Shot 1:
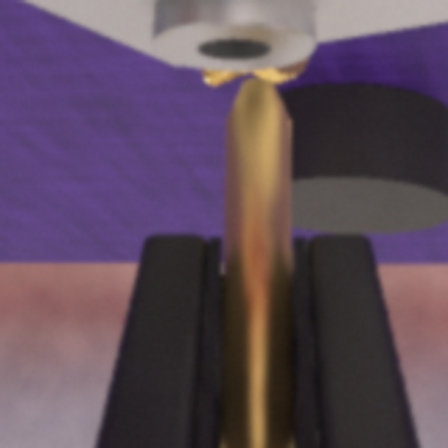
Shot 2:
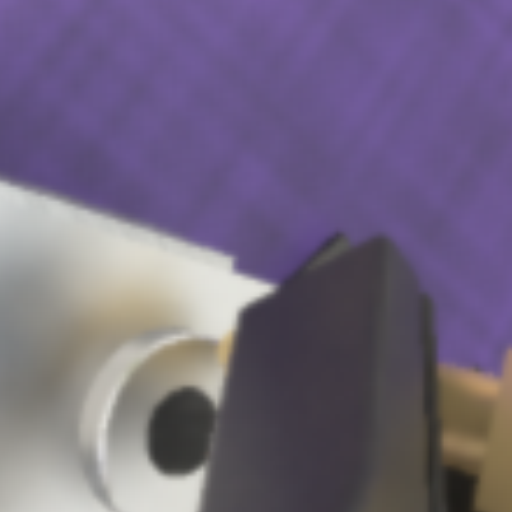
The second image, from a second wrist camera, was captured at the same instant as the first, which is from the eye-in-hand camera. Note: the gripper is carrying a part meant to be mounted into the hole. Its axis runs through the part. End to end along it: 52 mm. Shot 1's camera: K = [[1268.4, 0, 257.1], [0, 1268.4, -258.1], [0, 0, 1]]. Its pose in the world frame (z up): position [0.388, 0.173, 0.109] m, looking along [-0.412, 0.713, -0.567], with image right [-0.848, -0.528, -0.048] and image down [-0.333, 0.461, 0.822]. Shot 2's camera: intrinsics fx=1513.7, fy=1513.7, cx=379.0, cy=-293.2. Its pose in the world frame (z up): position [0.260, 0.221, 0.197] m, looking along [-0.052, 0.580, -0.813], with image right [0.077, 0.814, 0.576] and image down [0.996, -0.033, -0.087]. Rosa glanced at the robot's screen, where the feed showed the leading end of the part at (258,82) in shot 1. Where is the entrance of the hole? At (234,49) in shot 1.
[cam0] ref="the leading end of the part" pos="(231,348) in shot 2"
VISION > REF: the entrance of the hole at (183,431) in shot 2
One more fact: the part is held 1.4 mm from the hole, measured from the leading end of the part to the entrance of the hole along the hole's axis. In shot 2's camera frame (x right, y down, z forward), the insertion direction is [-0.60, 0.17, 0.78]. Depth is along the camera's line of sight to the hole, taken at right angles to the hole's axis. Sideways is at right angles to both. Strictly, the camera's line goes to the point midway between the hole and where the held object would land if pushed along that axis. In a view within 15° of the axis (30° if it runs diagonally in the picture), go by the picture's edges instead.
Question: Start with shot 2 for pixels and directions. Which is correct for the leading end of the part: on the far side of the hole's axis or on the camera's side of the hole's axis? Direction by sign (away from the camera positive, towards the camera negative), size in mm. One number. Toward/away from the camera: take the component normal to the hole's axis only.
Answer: +1
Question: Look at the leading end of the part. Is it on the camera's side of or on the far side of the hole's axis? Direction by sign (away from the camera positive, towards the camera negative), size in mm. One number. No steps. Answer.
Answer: +1
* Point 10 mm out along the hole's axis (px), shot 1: (233,143)
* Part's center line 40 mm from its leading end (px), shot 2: (495,427)
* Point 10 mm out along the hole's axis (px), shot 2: (236,453)
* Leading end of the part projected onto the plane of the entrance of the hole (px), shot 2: (224,346)
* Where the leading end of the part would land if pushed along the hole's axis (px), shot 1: (258,70)
